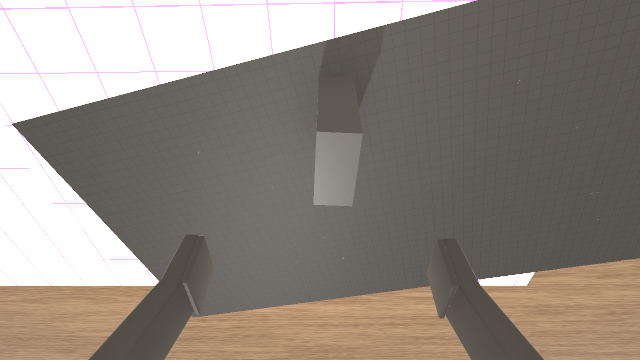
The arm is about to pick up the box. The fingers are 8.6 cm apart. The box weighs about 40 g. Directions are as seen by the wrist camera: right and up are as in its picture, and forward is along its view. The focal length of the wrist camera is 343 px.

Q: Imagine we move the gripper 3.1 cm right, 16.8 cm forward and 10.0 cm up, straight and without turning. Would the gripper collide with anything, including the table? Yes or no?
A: Yes

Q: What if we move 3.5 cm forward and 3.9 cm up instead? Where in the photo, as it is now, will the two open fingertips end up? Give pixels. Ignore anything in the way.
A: [232, 158] and [408, 160]

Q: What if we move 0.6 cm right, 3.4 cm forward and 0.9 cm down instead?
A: [244, 255] and [420, 258]

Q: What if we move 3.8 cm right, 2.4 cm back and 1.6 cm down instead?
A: [304, 319] and [574, 323]

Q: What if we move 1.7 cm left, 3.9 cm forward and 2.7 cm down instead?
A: [200, 290] and [372, 293]

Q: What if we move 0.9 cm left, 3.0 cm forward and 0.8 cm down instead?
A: [212, 256] and [392, 259]

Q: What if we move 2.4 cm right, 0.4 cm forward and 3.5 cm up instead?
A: [273, 161] and [489, 165]
